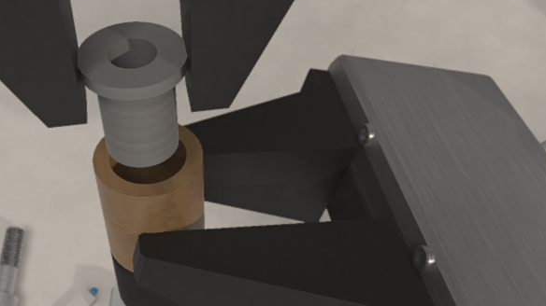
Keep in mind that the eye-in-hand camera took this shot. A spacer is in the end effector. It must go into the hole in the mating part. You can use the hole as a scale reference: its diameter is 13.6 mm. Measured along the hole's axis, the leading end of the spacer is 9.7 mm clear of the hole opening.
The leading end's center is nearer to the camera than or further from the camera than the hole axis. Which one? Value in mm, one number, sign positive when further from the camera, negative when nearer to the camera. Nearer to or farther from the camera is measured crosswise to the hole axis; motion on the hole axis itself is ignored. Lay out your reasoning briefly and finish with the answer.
Leading end at [142, 141], hole at [147, 155]
Gap along the axis ≈ 9.7 mm
Pushed straight in, it lands at [147, 182]
Its miss has a component of 27.1 px nearer to the camera
Scale that way ≈ 4.21 px/mm
Offset = 27.1 / 4.21 = 6.4 mm
Answer: -6.4
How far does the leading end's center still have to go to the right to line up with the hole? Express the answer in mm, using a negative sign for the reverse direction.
+0.6
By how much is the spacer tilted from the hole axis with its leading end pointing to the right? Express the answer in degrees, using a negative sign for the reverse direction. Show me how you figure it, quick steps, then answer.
Leading end at [142, 141]
10 mm back along its center line: [136, 91]
If it were straight, that would be at [136, 91]
The difference has a component of 0.0 px to the left
At about 6.91 px/mm, that's 0.0 / 6.91 = 0.0 mm
Its rear end leans asin(0.0 / 10) = 0° that way
Answer: 0
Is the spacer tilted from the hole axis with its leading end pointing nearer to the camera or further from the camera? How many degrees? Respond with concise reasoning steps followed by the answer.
If it were straight, the spacer would be seen about 46° from end-on
It's seen about 46° from end-on
Its rear end leans 46 - 46 = 0°
Answer: 0°
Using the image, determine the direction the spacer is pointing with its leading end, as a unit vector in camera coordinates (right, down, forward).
[0.01, 0.68, 0.73]
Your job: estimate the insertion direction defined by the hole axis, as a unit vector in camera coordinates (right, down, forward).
[0.01, 0.68, 0.73]
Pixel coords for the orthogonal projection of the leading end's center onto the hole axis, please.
[143, 113]
